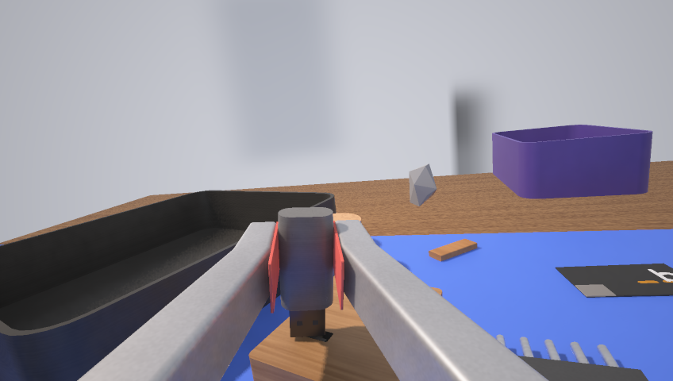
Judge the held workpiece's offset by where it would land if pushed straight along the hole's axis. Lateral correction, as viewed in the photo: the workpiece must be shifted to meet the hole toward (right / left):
Right

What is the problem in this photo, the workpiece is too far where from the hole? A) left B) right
A

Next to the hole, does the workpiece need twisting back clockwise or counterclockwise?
clockwise

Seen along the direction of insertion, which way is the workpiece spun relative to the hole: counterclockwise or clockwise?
It's spun counterclockwise.

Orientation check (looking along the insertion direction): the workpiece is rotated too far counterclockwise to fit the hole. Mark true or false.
True

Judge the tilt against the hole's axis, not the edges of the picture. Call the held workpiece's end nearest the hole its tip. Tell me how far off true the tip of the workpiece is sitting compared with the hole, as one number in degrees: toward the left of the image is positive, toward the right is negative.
6°

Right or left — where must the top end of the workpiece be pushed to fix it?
It must be pushed to the left.

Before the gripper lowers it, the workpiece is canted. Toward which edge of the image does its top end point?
Right

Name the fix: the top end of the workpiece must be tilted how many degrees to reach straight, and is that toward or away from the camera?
6 degrees away from the camera

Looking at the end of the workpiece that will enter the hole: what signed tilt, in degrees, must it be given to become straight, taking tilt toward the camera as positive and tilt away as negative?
6°

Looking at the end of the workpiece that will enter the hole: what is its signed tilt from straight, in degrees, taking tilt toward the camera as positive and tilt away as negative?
-6°
